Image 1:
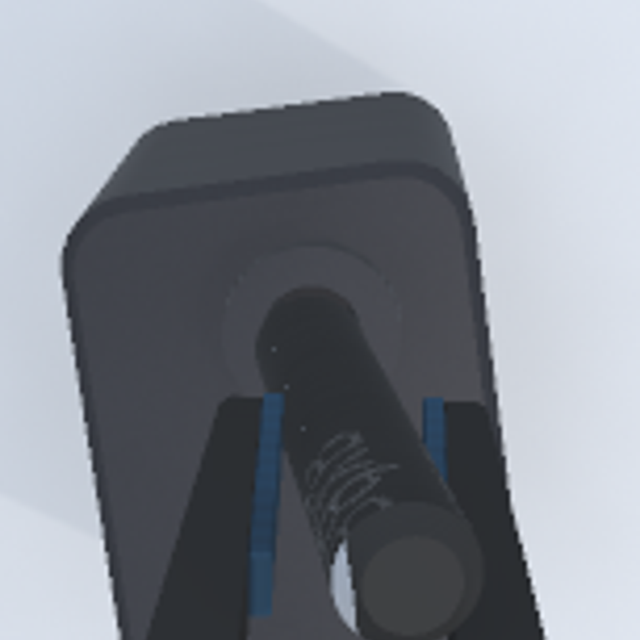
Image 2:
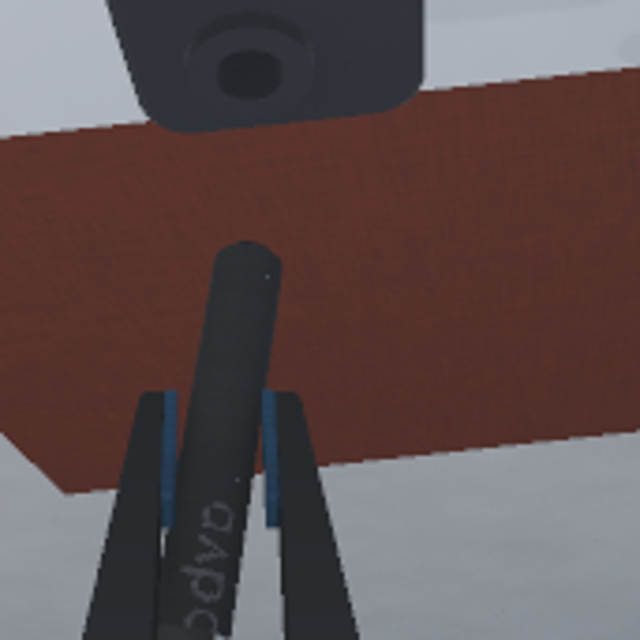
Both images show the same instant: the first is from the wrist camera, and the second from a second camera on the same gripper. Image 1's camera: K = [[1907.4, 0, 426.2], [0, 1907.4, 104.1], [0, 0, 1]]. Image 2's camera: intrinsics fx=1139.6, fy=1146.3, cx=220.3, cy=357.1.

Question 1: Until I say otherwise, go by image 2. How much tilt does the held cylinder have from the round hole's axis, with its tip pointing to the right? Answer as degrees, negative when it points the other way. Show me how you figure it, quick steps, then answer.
Tip at (250, 254)
50 mm back along its center line: (194, 603)
If it were straight, that would be at (257, 607)
The difference has a component of 62.5 px to the left
At about 8.42 px/mm, that's 62.5 / 8.42 = 7.4 mm
Its back end leans asin(7.4 / 50) = 9° that way, so its tip points to the right
So: 9
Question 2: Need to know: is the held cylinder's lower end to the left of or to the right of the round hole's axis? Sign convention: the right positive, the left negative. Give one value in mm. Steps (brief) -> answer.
Tip at (250, 254), round hole at (249, 75)
Gap along the axis ≈ 27.0 mm
Pushed straight in, it lands at (247, 105)
Its miss has a component of 3.0 px to the left
Scale that way ≈ 6.73 px/mm
Offset = 3.0 / 6.73 = 0.4 mm
So: -0.4
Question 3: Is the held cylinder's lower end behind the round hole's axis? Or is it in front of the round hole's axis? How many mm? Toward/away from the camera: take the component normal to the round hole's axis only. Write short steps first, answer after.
Image 2: tip at (250, 254), round hole at (249, 75)
Image 1: tip at (307, 343), round hole at (311, 334)
Let g be the gap along the axis, d the offset away from image 2's camera, and s the offset to the right in image 2
s ≈ -0.5 mm
In image 2 it looks 24.2 mm out along the axis: 0.74 g + 0.68 d = 24.2
In image 1 it looks 0.9 mm out along the axis: 0.26 g - 0.96 d + 0.12 s = 0.9
Solving: g = 26.9 mm, d = 6.3 mm
So: 6.3 mm behind
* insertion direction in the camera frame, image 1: [-0.03, -0.14, 0.99]
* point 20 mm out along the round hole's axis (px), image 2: (252, 185)
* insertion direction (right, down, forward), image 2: [0.00, -0.88, 0.48]
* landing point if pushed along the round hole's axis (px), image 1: (315, 274)
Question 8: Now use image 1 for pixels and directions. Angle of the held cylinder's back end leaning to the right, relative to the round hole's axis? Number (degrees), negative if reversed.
9
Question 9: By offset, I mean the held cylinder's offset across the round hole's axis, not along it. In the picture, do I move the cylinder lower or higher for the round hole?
Move it lower in the picture.
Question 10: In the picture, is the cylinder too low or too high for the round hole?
It's too high in the picture.
